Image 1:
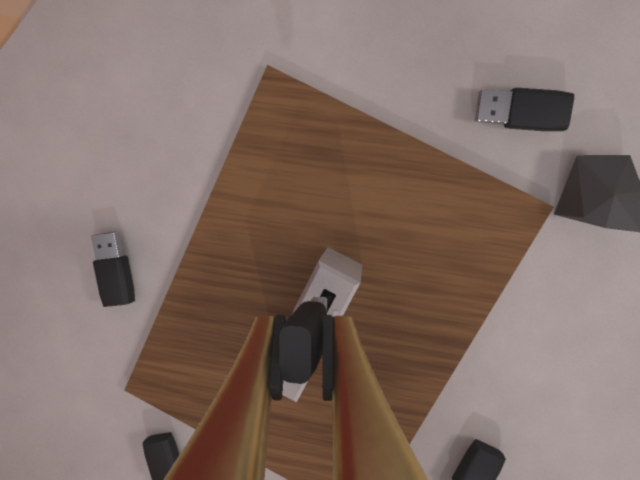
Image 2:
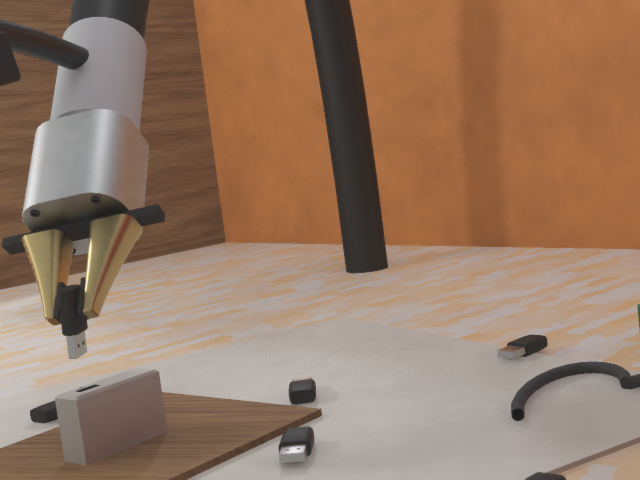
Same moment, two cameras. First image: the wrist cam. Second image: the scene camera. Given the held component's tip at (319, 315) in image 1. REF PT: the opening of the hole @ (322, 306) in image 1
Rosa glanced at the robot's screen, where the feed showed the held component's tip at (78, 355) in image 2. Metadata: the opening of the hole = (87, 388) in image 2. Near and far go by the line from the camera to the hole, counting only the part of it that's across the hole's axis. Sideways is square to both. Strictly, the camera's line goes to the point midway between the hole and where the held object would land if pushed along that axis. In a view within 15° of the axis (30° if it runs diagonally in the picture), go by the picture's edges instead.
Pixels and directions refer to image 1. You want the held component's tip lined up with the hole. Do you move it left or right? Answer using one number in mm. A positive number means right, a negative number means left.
0
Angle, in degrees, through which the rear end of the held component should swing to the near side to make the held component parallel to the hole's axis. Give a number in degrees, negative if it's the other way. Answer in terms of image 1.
-1
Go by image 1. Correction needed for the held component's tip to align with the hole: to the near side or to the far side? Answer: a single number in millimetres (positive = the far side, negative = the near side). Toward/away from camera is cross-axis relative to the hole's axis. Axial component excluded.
3
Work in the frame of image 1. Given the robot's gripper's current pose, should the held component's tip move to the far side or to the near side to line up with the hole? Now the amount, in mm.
3 mm to the far side
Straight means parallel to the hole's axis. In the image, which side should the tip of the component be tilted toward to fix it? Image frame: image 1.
Left
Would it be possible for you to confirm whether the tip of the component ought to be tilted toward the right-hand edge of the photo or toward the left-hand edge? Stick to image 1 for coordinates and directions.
It ought to be tilted toward the left-hand edge.
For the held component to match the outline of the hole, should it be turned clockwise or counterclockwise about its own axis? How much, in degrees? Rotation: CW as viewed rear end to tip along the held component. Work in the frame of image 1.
26° clockwise
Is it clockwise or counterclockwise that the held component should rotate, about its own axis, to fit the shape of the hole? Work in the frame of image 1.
Clockwise
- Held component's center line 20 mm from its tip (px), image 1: (307, 335)
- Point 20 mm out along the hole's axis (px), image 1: (315, 325)
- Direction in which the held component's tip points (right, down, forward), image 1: [0.17, -0.10, 0.98]
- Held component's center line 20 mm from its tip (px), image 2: (73, 316)
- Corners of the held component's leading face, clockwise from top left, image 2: (68, 359), (79, 352), (87, 352), (77, 359)
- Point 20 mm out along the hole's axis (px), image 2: (81, 349)
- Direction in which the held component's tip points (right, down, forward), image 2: [0.08, 0.98, 0.16]
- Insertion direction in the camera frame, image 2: [0.12, 0.99, 0.11]
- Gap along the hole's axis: 17 mm
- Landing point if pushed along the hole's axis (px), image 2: (83, 389)
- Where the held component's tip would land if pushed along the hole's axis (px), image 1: (325, 299)
